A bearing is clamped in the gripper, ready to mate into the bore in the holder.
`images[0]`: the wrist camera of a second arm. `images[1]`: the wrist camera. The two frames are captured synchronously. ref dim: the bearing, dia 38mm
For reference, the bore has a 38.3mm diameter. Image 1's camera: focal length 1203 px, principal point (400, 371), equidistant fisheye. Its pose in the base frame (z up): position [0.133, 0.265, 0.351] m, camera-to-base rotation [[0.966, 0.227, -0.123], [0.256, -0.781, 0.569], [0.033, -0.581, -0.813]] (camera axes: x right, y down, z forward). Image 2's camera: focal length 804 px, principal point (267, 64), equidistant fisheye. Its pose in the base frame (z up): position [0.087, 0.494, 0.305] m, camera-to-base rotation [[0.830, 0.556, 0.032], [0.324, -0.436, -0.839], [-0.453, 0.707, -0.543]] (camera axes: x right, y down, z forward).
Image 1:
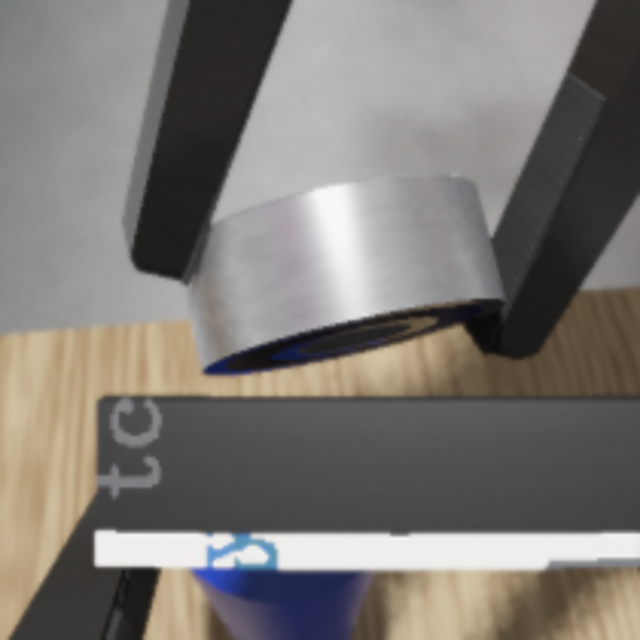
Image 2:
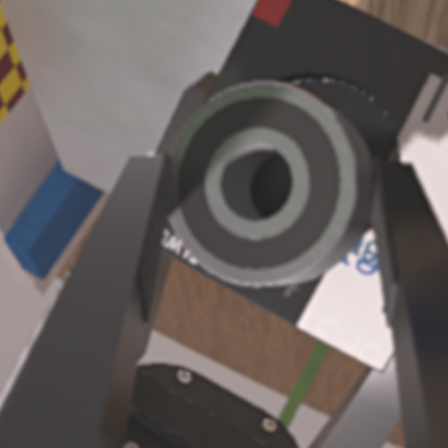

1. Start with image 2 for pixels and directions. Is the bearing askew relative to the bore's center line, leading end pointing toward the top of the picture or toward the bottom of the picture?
down
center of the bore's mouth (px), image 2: (310, 162)
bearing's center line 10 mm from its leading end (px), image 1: (336, 260)
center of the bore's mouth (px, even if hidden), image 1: (368, 408)
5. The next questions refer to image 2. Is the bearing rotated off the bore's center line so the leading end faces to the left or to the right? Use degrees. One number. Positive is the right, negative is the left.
11
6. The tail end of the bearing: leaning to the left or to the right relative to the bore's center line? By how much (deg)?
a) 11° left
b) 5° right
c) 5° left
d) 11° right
a
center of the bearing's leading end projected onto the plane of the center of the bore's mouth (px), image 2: (289, 187)
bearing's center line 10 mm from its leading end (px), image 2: (265, 184)
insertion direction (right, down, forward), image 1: [0.00, 1.00, -0.07]
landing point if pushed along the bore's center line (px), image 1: (354, 406)
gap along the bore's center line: 8.1 mm
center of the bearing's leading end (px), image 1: (354, 339)
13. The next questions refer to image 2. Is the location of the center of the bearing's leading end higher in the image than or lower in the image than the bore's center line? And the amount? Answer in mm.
5.3 mm lower
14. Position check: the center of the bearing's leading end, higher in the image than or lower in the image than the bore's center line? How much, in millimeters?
5.3 mm lower
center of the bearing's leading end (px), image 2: (283, 189)
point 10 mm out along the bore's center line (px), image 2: (304, 163)
